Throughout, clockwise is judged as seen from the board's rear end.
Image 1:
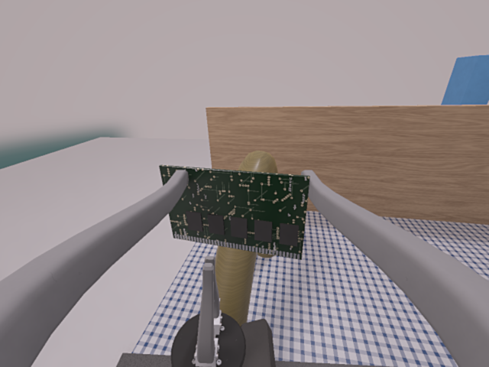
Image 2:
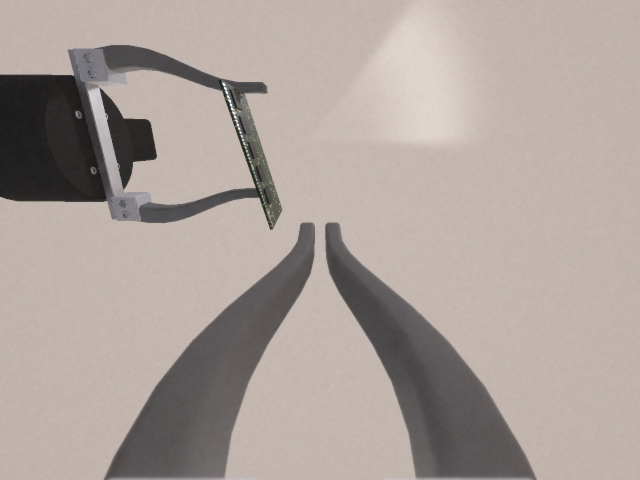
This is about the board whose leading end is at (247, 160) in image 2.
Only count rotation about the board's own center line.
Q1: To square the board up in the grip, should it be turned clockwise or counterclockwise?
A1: Counterclockwise
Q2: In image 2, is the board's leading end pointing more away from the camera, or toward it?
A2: Toward
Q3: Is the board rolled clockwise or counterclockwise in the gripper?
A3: Clockwise
